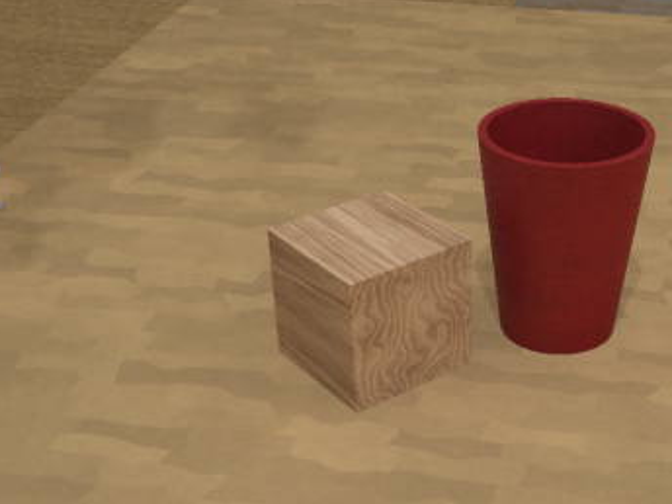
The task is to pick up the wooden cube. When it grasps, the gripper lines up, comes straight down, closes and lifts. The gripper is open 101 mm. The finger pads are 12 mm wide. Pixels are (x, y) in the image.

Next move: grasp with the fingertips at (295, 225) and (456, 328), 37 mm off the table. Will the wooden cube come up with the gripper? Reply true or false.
true
